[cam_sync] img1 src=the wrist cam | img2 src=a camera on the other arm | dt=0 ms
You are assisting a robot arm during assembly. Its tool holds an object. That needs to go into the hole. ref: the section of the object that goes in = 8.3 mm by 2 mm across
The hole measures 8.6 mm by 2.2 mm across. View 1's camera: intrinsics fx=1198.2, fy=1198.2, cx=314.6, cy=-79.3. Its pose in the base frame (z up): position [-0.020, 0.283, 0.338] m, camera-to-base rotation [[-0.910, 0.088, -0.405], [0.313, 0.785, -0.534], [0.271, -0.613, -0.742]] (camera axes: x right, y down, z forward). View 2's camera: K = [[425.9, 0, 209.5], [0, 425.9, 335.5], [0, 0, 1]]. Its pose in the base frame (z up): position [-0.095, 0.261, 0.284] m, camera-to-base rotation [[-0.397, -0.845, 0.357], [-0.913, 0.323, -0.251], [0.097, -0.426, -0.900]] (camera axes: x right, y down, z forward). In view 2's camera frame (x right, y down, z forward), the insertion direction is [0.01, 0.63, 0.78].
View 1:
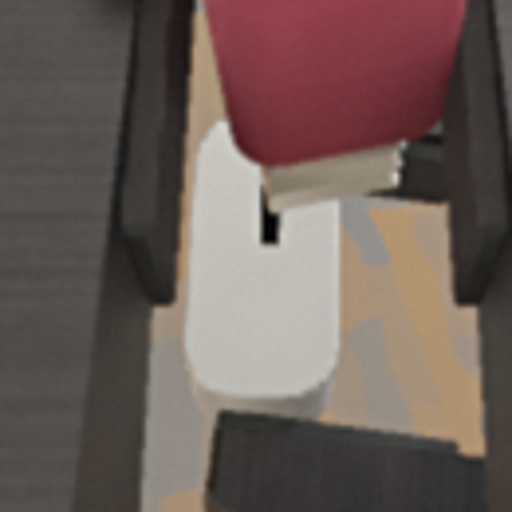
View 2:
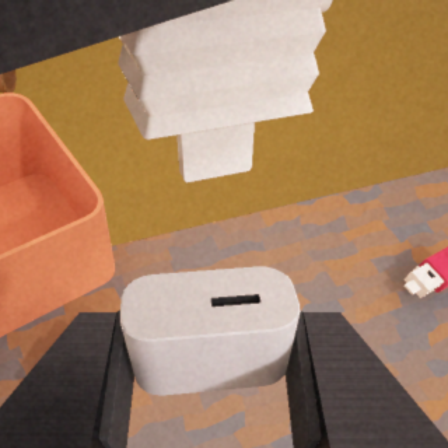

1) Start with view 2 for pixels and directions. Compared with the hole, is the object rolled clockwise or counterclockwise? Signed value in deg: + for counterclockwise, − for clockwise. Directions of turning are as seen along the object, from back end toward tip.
13

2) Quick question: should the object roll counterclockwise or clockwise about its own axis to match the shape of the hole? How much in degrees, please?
13 deg clockwise

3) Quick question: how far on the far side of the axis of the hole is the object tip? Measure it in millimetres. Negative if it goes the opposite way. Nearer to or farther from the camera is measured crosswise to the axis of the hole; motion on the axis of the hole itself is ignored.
-4.3
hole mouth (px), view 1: (270, 206)
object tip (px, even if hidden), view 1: (310, 138)
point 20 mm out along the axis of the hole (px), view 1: (269, 127)
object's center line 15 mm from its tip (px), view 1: (310, 58)
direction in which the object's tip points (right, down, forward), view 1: [0.00, 0.57, 0.82]
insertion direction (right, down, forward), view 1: [-0.03, 0.57, 0.82]
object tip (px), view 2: (215, 172)
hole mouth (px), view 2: (235, 300)
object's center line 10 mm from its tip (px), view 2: (215, 79)
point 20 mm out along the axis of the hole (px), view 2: (241, 198)
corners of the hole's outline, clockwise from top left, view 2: (210, 297), (259, 293), (261, 303), (211, 307)
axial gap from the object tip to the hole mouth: 26.2 mm
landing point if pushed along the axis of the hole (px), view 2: (215, 318)
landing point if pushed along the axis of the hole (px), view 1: (305, 242)

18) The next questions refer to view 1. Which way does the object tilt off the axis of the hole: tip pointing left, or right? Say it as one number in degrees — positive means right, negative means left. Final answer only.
1

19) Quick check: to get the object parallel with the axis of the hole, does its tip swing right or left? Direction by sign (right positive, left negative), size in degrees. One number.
-1
